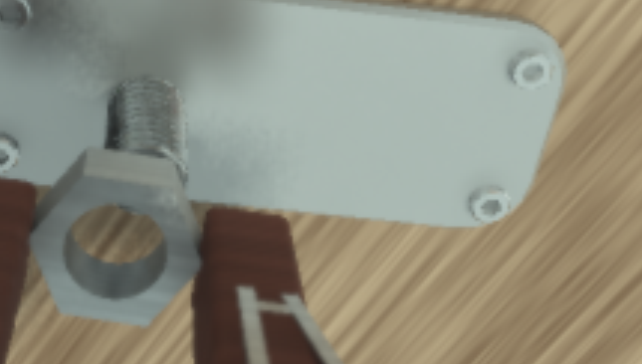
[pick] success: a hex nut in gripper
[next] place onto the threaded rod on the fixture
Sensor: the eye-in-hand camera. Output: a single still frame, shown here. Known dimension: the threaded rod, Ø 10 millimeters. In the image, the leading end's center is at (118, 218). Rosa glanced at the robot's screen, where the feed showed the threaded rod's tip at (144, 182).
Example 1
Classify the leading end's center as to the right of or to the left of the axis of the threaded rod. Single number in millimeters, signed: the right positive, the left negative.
-3
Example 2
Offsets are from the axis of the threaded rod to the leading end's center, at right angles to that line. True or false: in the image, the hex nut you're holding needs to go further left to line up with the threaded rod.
False
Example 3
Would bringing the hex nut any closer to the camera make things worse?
No
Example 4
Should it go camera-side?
Yes.
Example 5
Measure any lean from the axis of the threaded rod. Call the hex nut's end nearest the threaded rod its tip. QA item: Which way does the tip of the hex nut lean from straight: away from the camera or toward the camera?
The tip leans 12.0° away from the camera.
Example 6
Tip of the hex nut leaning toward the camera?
No
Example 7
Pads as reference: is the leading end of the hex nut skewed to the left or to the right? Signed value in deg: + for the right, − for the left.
0.0
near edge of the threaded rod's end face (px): (146, 146)
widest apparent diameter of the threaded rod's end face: 85 px
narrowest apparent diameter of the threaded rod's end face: 70 px
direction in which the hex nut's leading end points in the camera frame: [-0.01, -0.31, 0.95]
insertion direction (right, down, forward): [-0.02, -0.50, 0.86]
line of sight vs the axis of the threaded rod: 34.6 degrees
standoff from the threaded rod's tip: 5 mm
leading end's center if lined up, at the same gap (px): (144, 207)
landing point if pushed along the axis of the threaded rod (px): (120, 193)
